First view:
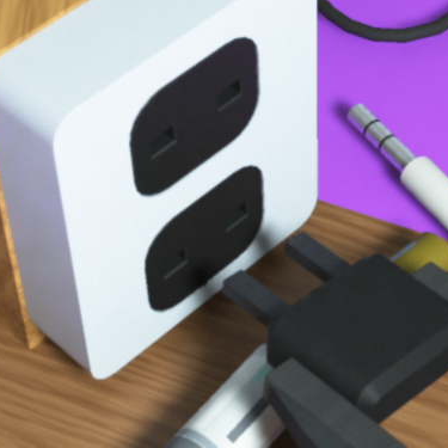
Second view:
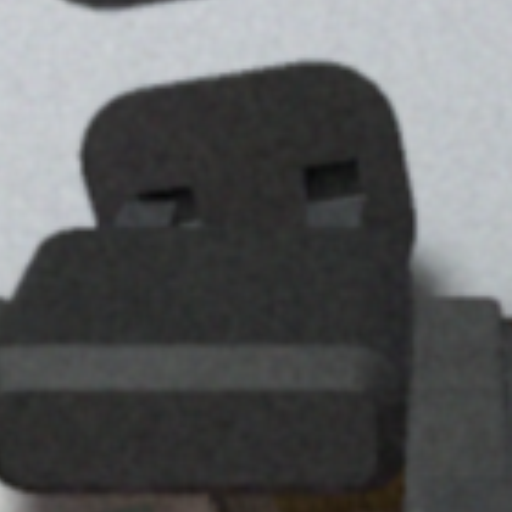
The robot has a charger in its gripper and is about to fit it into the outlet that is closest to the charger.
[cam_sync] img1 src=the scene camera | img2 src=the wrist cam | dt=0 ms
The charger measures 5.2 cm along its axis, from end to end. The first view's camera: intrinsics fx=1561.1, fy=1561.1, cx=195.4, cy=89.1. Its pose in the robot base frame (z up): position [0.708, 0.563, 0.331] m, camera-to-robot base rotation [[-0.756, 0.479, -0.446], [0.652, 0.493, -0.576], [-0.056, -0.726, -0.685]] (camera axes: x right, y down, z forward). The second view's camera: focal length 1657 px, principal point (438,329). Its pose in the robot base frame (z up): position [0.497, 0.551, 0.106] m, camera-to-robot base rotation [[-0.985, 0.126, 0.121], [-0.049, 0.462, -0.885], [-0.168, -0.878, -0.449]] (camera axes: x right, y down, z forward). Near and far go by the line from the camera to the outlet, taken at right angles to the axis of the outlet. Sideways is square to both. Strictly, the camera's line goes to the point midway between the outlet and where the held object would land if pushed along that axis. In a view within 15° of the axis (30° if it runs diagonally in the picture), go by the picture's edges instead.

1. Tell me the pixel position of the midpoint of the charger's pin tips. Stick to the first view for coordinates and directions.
(261,260)
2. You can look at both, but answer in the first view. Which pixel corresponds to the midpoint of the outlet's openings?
(206,239)
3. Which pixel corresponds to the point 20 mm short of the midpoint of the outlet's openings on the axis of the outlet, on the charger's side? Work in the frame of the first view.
(262,281)
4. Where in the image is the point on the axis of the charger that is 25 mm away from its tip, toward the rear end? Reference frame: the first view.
(336,315)
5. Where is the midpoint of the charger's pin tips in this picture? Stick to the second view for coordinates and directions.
(244,216)
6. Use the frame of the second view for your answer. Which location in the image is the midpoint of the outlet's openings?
(250,196)
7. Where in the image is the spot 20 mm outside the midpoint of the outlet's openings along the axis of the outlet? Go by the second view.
(233,260)
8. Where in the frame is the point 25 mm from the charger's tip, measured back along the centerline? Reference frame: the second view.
(219,308)
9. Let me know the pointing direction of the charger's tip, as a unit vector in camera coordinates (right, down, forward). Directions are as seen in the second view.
[0.00, -0.46, 0.89]
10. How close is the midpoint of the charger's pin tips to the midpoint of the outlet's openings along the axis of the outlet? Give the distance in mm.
17.9 mm
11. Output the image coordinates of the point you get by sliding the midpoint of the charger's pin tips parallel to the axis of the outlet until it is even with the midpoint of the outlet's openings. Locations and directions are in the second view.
(258,161)
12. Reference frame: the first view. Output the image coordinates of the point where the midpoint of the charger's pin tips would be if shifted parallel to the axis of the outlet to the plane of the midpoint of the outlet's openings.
(211,223)
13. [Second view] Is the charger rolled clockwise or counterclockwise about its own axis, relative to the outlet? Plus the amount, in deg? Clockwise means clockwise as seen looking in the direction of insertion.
clockwise, 10°
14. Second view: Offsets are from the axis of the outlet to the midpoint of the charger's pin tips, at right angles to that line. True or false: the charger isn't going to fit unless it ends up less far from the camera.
False
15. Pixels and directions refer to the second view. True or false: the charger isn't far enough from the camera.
True
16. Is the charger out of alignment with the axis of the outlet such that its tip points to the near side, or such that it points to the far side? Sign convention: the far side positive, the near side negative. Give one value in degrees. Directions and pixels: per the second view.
0
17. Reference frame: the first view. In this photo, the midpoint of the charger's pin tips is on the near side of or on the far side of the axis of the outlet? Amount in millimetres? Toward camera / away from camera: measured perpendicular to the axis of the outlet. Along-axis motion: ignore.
near side, 2.8 mm
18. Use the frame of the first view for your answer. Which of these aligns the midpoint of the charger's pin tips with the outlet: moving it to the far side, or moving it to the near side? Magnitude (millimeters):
far side, 2.8 mm
